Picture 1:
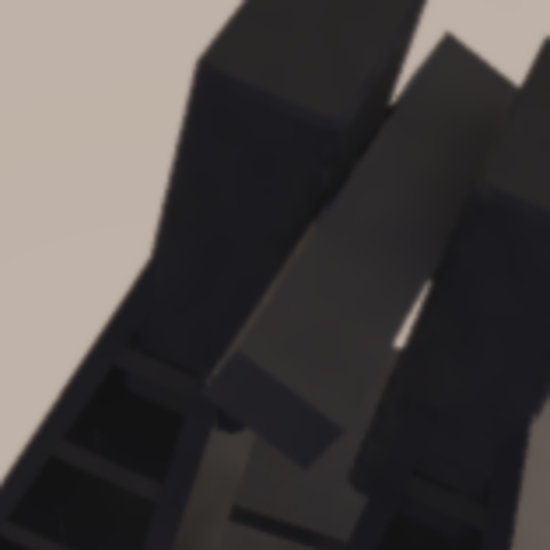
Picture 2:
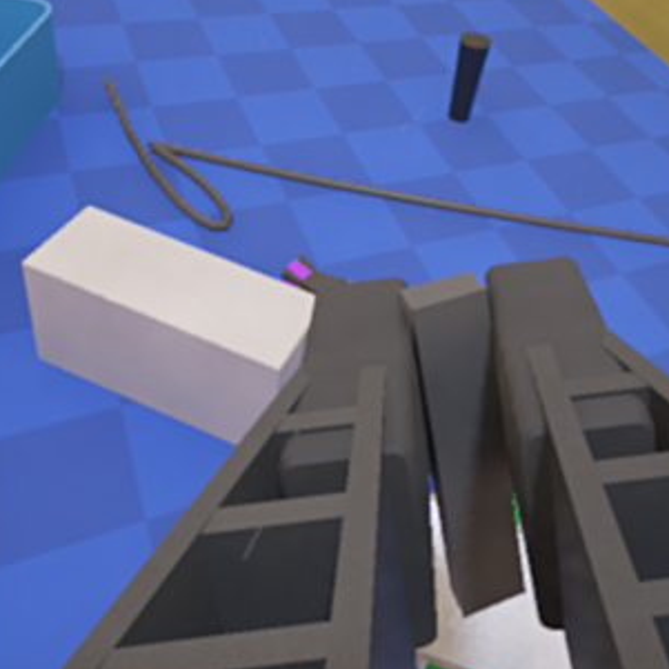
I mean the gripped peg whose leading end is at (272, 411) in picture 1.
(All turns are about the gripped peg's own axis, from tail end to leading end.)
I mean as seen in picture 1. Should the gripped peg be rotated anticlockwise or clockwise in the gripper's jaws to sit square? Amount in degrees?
anticlockwise, 17°

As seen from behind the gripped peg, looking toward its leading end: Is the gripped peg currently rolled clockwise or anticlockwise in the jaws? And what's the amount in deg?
anticlockwise, 17°

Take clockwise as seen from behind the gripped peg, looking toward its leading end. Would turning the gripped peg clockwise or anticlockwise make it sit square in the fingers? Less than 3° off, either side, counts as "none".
clockwise
